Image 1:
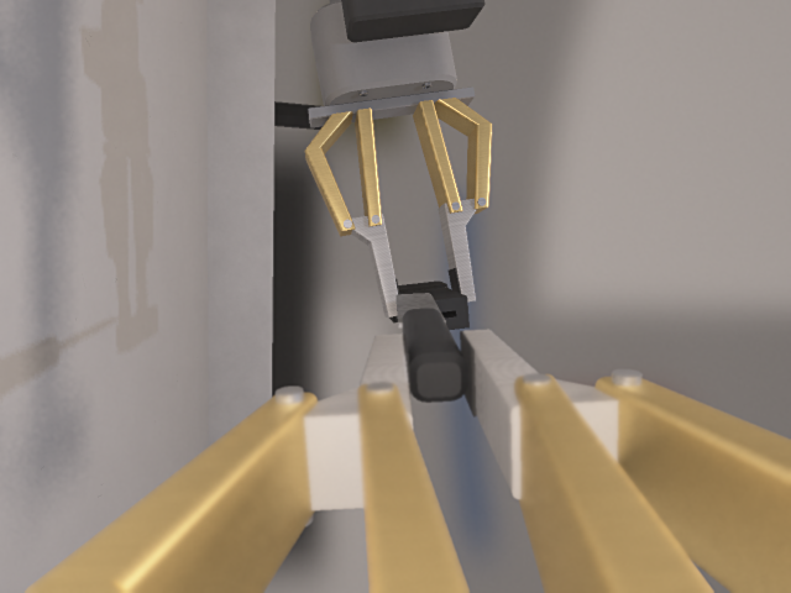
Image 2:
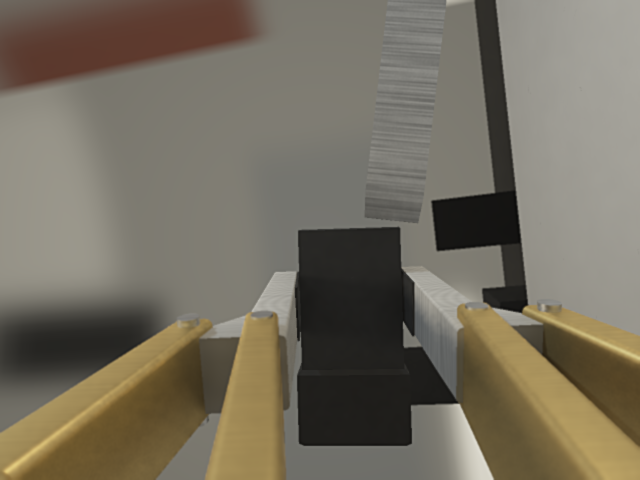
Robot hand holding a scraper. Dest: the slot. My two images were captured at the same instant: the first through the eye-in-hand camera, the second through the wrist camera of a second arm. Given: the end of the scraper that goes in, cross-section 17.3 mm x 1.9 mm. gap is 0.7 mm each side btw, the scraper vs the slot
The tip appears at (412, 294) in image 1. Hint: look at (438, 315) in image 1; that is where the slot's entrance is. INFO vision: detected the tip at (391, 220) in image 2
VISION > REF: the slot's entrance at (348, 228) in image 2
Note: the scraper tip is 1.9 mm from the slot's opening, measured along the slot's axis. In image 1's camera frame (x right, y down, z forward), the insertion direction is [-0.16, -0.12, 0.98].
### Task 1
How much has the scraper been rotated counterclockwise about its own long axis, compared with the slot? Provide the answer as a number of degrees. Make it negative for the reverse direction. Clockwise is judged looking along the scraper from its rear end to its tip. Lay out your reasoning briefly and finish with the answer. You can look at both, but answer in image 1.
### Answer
Across its tip, its midline runs from (396, 295) to (428, 293)
Matched to the slot, that would run from (396, 296) to (428, 293)
So it's rolled about 2° clockwise
Final answer: -2

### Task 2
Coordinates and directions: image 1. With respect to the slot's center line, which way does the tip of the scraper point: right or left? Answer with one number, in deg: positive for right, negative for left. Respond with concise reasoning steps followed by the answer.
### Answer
Tip at (412, 294)
50 mm back along its center line: (418, 313)
If it were straight, that would be at (436, 309)
The difference has a component of 17.2 px left
At about 2.4 px/mm, that's 17.2 / 2.4 = 7.2 mm
Its rear end leans asin(7.2 / 50) = 8° that way, so its tip points right
Final answer: 8

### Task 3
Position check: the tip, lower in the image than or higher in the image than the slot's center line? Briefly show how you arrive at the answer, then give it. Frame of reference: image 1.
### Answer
Tip at (412, 294), slot at (438, 315)
Gap along the axis ≈ 1.9 mm
Pushed straight in, it lands at (412, 294)
Its miss has a component of 22.2 px toward the top of the picture
Scale that way ≈ 1.94 px/mm
Offset = 22.2 / 1.94 = 11.4 mm
Final answer: higher

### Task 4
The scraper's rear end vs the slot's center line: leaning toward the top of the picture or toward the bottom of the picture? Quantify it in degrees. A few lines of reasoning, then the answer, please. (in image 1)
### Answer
Tip at (412, 294)
50 mm back along its center line: (418, 313)
If it were straight, that would be at (436, 309)
The difference has a component of 3.4 px toward the bottom of the picture
At about 2.42 px/mm, that's 3.4 / 2.42 = 1.4 mm
Its rear end leans asin(1.4 / 50) = 2° that way, so its tip points toward the top of the picture
Final answer: 2 deg down
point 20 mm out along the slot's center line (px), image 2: (346, 169)
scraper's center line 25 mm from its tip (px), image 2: (400, 137)
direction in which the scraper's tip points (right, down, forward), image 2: [-0.12, 0.99, 0.00]
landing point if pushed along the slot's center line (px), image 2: (391, 226)

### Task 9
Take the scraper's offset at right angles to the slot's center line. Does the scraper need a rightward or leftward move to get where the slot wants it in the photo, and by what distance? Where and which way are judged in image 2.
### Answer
Leftward, 13.5 mm

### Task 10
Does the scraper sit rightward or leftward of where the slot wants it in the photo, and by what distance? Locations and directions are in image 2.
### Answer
Rightward, 13.5 mm

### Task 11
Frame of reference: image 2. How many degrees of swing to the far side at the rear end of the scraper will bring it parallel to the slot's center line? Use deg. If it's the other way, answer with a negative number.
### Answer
-1
